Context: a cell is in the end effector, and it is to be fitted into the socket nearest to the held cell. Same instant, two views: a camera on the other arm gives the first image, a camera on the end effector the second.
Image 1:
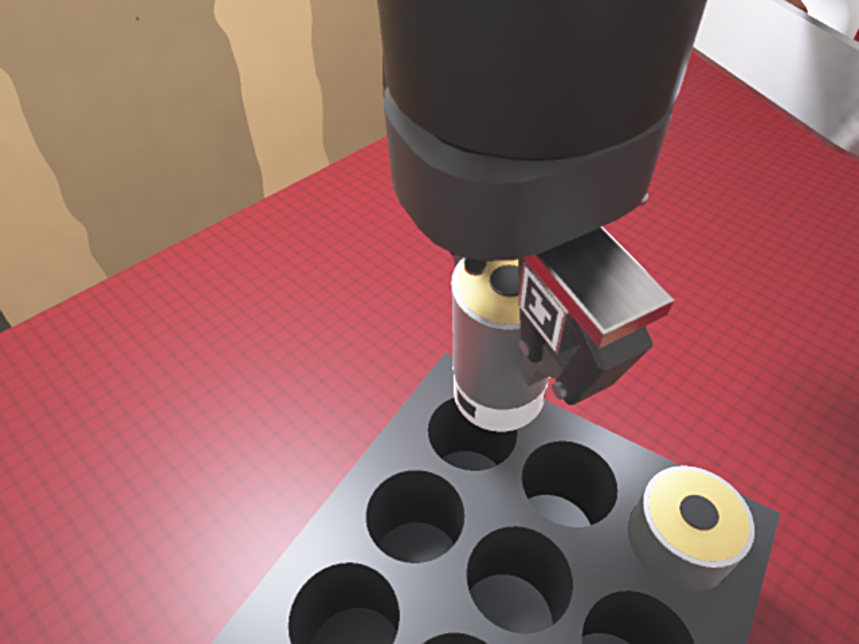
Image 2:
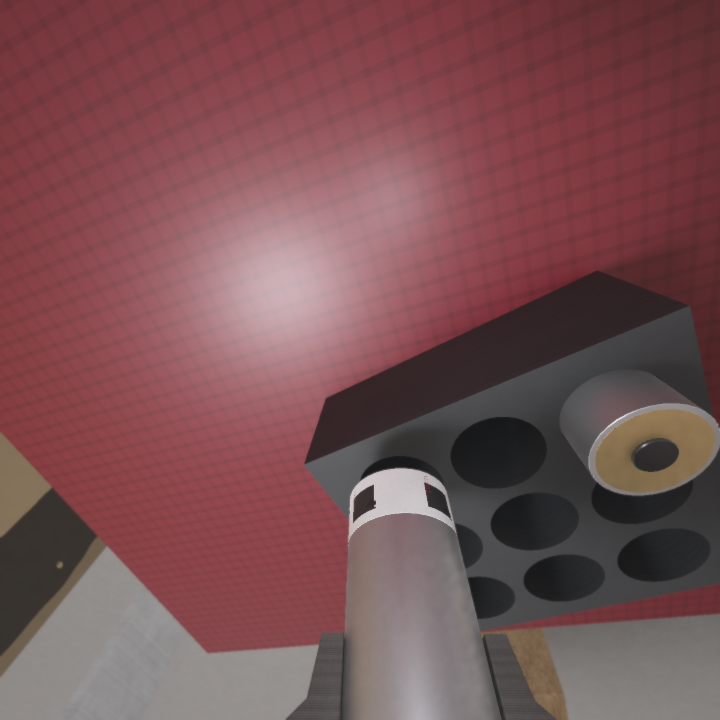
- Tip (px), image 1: (499, 390)
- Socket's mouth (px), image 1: (472, 430)
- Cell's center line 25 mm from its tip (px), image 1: (502, 352)
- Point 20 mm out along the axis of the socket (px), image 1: (475, 399)
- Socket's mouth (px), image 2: (401, 488)
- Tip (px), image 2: (398, 500)
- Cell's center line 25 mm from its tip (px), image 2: (406, 579)
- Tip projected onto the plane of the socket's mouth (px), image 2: (397, 466)
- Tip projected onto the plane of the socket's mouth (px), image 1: (495, 415)

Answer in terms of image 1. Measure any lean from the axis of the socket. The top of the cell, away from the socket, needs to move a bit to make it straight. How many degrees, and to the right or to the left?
2° to the right

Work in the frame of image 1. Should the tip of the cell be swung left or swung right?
It should be swung left.

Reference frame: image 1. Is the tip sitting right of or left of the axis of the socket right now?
Right

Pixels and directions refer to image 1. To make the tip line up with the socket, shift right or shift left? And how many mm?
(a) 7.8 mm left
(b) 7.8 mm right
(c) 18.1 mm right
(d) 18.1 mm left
a

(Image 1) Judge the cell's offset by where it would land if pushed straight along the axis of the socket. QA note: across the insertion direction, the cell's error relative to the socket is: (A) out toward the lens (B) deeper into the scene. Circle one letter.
B

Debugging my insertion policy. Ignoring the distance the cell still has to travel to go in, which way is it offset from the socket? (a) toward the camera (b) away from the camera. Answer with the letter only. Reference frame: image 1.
b

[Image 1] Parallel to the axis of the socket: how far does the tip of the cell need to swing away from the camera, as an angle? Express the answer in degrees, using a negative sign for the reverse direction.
-7

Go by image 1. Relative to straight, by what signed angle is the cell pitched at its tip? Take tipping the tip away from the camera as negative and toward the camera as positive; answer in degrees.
-7°

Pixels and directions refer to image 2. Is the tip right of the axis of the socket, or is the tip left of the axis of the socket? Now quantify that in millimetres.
1.1 mm left

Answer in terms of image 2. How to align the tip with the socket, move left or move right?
Right
